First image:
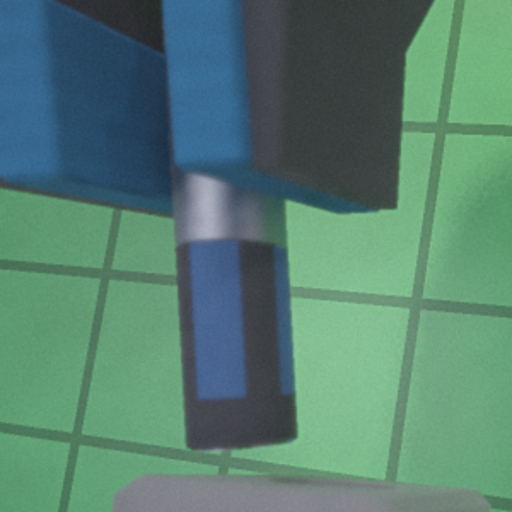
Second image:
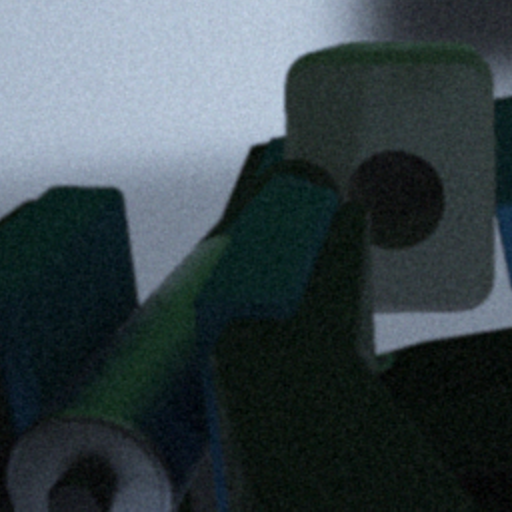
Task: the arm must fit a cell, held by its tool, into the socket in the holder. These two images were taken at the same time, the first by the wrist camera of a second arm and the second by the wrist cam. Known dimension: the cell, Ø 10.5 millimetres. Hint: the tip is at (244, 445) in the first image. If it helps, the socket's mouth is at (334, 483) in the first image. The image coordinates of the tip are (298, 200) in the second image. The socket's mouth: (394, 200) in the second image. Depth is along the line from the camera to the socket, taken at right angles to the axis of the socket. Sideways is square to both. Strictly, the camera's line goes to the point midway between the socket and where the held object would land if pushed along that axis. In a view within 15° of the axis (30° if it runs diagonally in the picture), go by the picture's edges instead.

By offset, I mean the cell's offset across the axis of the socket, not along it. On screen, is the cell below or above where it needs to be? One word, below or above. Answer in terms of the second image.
above
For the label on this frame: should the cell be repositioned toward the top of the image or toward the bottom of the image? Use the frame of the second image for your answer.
Bottom
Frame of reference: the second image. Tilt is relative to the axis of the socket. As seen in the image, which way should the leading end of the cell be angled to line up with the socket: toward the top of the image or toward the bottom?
bottom
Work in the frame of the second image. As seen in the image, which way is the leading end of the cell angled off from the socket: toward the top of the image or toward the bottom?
top
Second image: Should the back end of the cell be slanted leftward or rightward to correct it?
It should be slanted rightward.
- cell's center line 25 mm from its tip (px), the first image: (231, 203)
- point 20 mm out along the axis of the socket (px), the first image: (358, 286)
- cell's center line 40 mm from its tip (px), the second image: (121, 444)
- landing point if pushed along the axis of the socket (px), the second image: (303, 194)
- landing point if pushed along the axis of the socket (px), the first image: (239, 475)
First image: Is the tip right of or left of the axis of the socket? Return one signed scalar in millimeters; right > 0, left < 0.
-8.9
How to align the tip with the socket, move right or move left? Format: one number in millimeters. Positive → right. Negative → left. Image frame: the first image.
8.9
